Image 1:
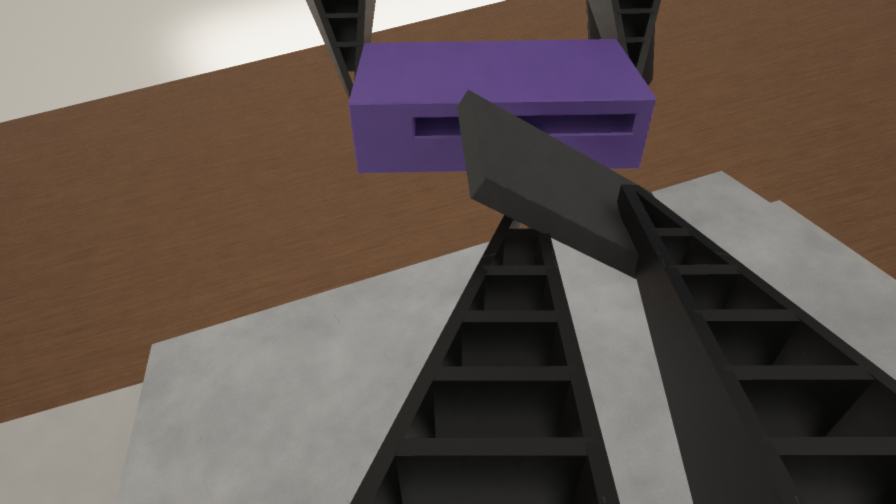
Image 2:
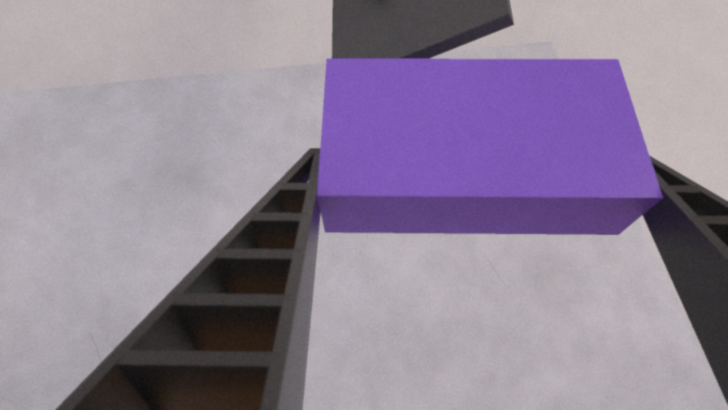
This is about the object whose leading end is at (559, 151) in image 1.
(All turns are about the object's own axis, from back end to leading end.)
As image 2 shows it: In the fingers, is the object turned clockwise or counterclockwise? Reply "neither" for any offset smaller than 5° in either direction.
counterclockwise
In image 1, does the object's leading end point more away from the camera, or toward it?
away
